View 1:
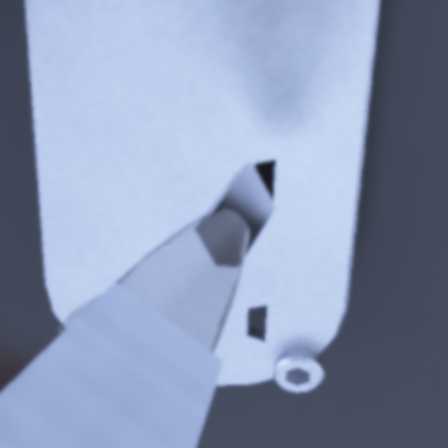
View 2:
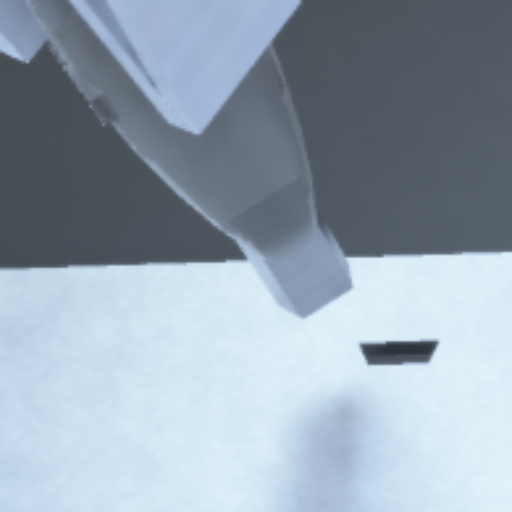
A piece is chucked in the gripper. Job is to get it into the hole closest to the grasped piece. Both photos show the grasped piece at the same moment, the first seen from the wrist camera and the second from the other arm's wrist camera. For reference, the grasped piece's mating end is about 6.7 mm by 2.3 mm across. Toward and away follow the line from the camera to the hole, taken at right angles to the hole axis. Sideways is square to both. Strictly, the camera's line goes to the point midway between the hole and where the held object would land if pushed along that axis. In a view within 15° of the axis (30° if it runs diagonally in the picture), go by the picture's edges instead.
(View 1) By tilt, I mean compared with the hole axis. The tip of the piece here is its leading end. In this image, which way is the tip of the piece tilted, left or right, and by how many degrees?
Right, 10.3 degrees
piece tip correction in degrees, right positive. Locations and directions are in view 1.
-10.3
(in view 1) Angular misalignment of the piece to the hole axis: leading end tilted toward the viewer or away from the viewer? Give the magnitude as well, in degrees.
away, 5.3°
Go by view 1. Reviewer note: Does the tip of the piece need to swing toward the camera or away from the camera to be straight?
The tip needs to swing 5.3° toward the camera.
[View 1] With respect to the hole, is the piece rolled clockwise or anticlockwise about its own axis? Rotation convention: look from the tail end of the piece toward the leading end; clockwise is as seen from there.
anticlockwise
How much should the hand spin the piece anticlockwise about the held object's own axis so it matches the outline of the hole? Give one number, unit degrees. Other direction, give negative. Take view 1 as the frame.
-31.5
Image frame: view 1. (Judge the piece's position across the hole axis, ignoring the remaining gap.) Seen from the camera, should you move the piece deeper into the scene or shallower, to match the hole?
Deeper
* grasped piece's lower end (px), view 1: (254, 186)
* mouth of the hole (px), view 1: (264, 180)
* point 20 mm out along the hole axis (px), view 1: (230, 293)
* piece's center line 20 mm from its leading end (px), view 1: (185, 286)
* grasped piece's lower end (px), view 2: (321, 295)
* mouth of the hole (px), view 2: (398, 352)
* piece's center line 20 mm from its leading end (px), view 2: (232, 149)
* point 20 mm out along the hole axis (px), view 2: (358, 187)
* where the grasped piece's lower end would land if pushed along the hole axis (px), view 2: (338, 354)
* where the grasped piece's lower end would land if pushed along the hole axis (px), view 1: (266, 147)
